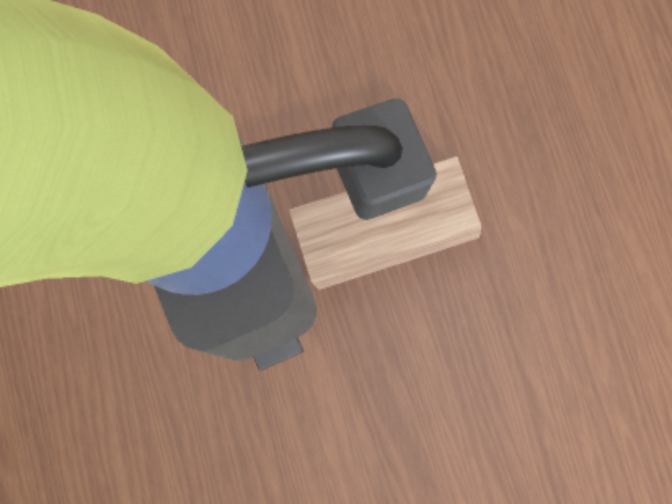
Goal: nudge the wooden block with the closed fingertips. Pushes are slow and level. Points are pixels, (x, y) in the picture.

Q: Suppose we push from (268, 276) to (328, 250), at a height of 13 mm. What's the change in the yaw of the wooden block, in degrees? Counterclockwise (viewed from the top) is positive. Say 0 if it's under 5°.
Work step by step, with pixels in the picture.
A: In the picture, it goes mostly right.
The center of mass is at (386, 224).
The push's line passes through the center of mass.
Pushing right, through the center of mass, slides it with almost no turn.
Answer: 0
